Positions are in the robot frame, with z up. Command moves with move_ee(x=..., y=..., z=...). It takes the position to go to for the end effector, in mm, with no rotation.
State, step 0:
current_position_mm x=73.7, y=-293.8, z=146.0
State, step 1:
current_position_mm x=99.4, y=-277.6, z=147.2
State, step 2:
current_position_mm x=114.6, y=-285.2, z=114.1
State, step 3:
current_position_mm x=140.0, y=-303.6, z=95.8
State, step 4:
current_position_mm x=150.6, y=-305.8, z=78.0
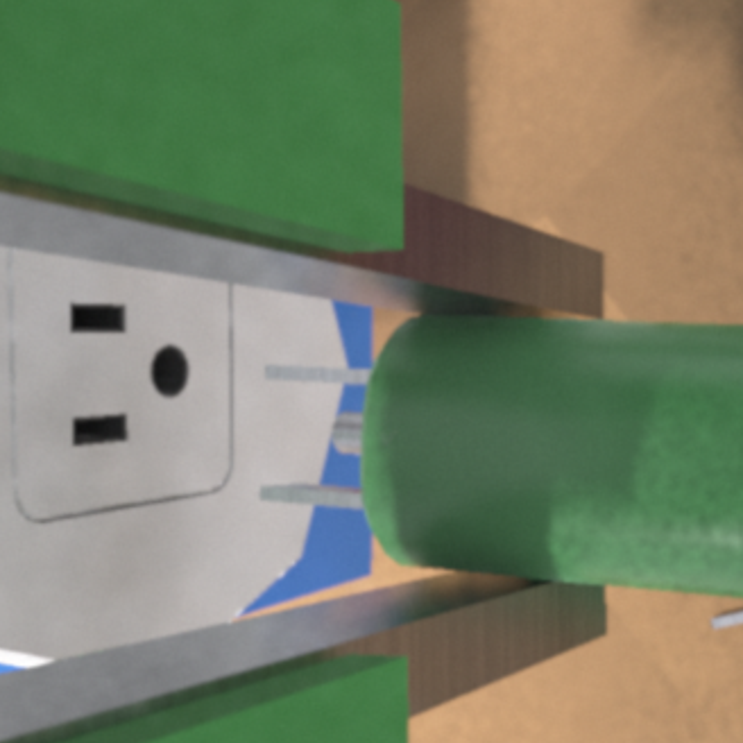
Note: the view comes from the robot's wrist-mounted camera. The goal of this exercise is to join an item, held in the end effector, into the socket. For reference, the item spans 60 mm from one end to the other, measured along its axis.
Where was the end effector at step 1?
x=99.4, y=-277.6, z=147.2
